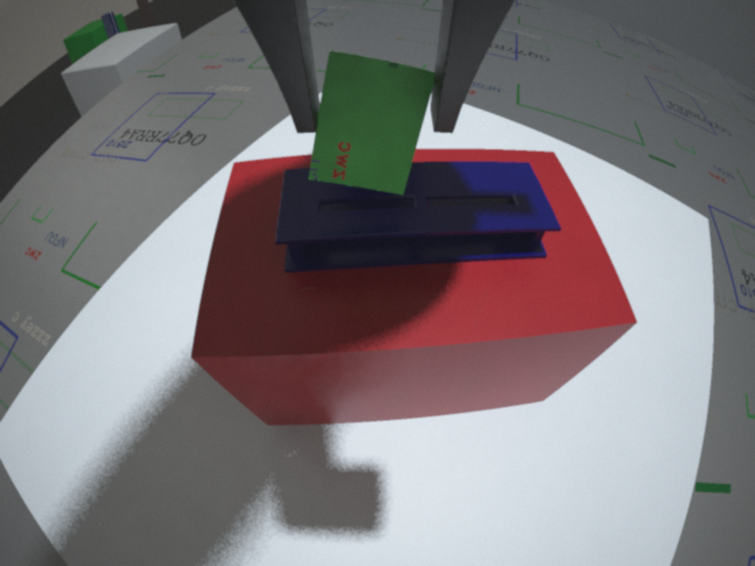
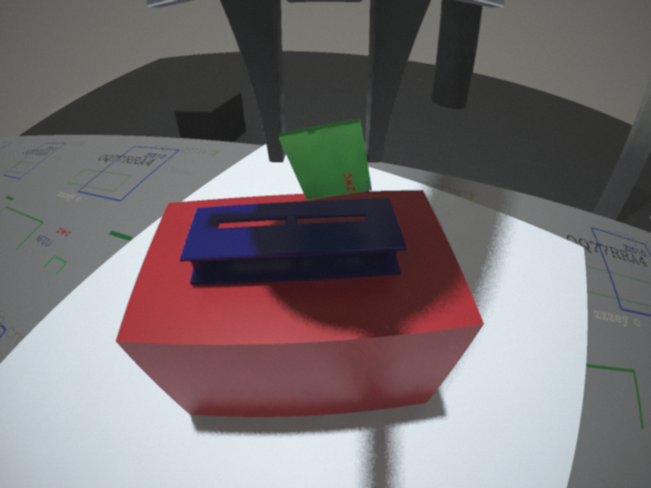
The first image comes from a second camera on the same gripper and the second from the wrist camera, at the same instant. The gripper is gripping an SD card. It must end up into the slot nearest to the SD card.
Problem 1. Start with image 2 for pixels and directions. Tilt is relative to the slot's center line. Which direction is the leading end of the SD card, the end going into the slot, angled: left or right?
right
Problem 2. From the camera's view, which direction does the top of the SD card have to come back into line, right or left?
Right
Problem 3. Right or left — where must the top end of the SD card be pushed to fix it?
It must be pushed to the right.
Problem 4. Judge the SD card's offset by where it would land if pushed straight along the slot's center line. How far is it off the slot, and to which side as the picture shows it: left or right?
2.4 mm to the right
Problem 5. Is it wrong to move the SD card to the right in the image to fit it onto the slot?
Yes
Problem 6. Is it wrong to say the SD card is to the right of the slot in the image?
No
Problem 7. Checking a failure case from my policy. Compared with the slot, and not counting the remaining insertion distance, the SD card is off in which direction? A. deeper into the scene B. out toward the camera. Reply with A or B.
A
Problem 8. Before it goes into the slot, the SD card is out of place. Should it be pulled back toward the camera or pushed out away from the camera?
Pulled back
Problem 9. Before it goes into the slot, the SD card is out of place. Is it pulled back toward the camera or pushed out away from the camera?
Pushed out
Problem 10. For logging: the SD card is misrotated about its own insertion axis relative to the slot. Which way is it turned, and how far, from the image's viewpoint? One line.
clockwise 4 degrees
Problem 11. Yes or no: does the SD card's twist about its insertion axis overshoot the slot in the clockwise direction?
Yes
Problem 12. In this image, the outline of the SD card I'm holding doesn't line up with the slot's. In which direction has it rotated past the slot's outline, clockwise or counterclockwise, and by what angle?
Clockwise, 4°.
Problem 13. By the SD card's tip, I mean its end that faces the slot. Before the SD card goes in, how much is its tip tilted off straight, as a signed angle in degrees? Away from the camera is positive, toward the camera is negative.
+18°
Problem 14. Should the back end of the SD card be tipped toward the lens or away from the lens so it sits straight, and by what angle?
Away from the lens, 18°
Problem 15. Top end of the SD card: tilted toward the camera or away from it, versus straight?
Toward
